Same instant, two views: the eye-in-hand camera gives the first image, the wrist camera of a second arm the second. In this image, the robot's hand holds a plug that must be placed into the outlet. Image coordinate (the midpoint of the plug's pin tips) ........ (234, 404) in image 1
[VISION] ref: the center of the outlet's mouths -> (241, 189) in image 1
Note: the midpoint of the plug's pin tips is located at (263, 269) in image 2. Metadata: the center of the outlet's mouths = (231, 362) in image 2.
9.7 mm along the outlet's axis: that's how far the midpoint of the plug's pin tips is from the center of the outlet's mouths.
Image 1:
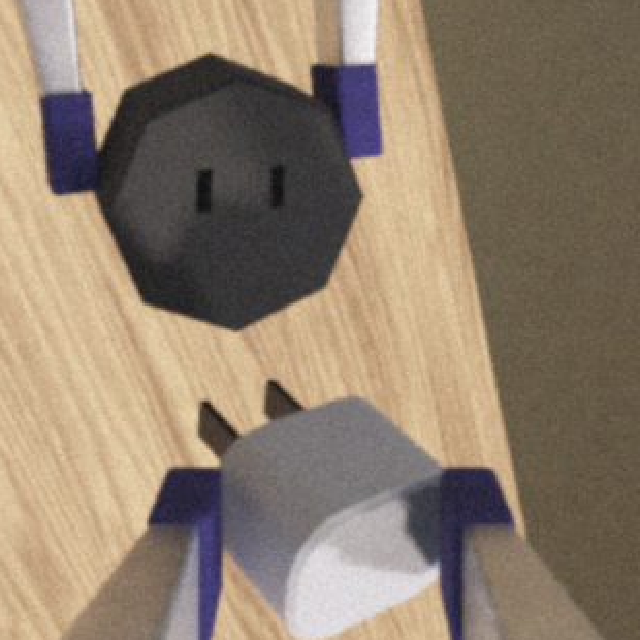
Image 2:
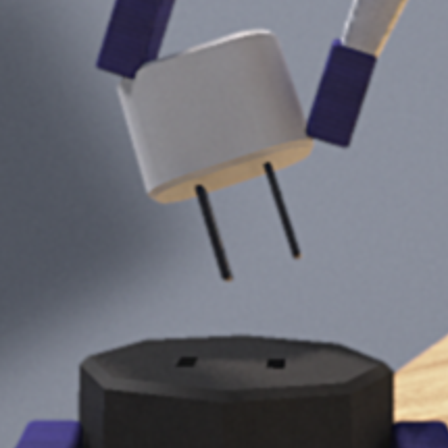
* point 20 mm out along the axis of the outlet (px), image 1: (271, 223)
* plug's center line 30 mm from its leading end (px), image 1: (342, 516)
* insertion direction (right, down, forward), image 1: [-0.29, -0.15, 0.94]
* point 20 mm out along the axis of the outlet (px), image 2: (232, 221)
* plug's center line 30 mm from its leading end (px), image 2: (212, 109)
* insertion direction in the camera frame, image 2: [-0.01, 0.99, -0.12]
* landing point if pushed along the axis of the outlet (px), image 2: (262, 326)
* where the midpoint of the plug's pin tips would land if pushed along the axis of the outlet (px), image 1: (222, 379)
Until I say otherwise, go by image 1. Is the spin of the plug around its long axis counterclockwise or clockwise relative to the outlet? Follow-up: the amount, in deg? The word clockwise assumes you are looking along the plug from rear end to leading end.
0°
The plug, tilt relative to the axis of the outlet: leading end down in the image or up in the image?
up
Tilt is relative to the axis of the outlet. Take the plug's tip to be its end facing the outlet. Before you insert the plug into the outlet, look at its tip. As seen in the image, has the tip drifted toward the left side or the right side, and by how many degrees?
The left side, 18 degrees
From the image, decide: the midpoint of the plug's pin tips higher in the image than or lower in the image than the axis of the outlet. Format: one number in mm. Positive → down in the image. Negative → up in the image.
33.7
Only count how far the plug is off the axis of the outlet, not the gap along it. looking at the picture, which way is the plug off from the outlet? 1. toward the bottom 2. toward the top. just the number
1
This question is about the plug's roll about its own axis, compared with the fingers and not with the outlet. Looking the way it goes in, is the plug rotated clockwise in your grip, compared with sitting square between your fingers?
Yes
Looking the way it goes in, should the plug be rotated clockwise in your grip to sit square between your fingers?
No
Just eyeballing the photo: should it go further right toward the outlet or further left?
It should go further right.
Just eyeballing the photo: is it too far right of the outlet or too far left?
It's too far left.
